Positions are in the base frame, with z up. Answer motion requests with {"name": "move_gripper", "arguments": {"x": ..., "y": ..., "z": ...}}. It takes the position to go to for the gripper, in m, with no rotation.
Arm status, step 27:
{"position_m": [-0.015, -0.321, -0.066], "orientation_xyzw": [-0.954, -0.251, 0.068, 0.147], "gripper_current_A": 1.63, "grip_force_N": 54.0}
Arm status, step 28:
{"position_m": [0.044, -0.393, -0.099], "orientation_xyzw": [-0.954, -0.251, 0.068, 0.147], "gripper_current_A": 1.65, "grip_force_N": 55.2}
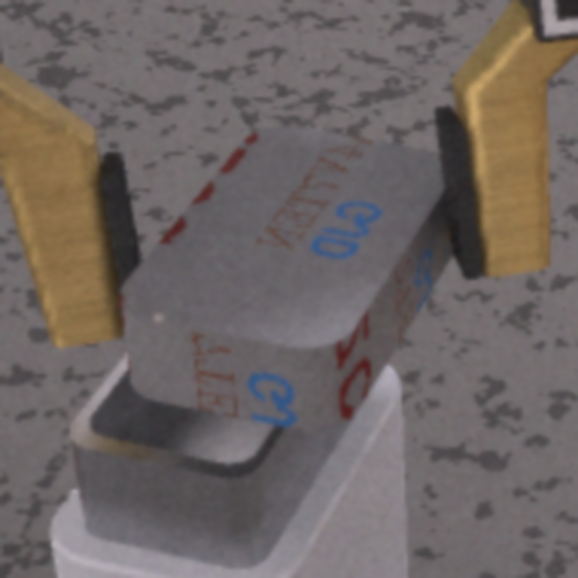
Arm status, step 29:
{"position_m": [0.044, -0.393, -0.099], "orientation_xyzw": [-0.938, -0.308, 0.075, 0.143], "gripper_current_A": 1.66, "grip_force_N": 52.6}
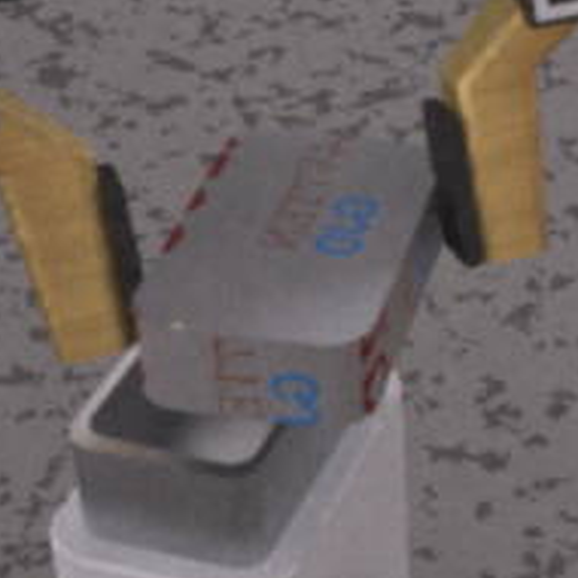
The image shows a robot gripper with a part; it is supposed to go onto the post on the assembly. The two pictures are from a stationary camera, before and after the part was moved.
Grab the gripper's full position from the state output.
[0.044, -0.393, -0.099]
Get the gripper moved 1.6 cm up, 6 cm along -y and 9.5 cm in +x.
{"name": "move_gripper", "arguments": {"x": 0.139, "y": -0.453, "z": -0.083}}
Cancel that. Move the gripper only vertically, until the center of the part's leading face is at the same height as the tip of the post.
{"name": "move_gripper", "arguments": {"x": 0.044, "y": -0.393, "z": -0.108}}
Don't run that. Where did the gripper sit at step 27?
[-0.015, -0.321, -0.066]
